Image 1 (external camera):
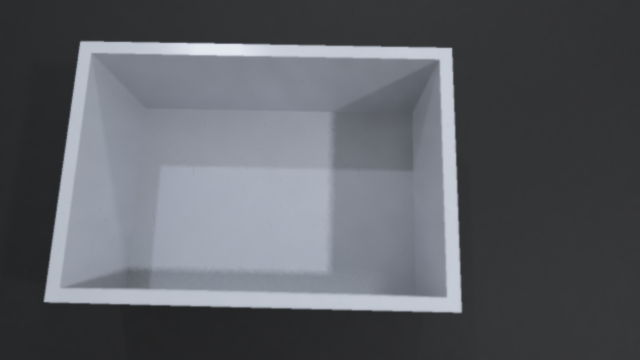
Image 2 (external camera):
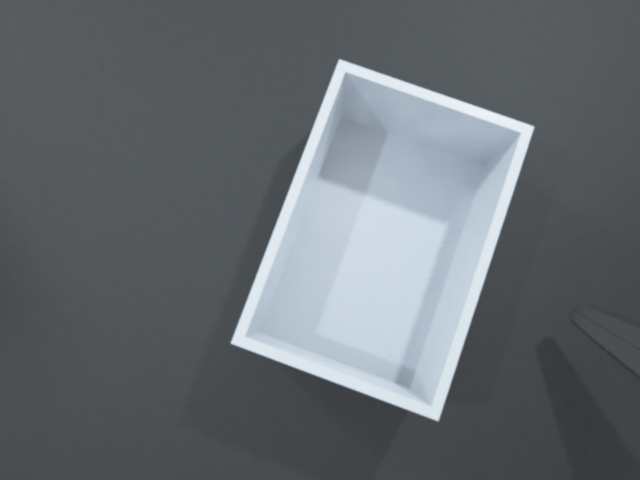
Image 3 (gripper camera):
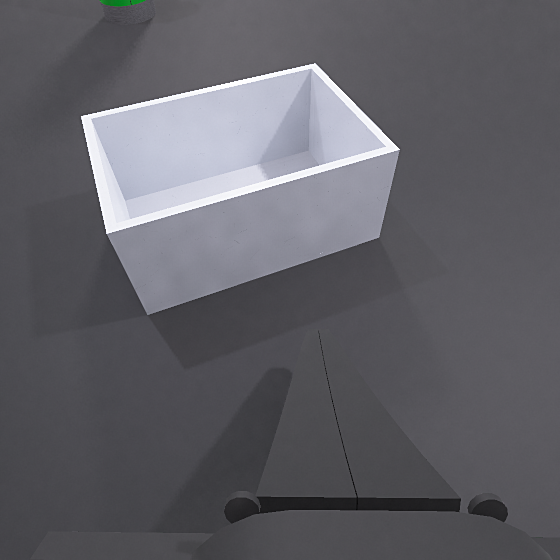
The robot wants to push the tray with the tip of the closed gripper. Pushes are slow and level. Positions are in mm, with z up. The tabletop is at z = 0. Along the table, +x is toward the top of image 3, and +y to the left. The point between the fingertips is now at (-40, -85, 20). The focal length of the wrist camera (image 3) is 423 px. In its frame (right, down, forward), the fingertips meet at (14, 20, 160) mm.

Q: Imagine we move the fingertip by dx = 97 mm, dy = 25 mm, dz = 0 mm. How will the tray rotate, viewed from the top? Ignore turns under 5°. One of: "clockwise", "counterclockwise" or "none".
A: counterclockwise

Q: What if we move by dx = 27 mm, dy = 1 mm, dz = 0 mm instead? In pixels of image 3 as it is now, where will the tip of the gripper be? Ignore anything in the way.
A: (311, 276)
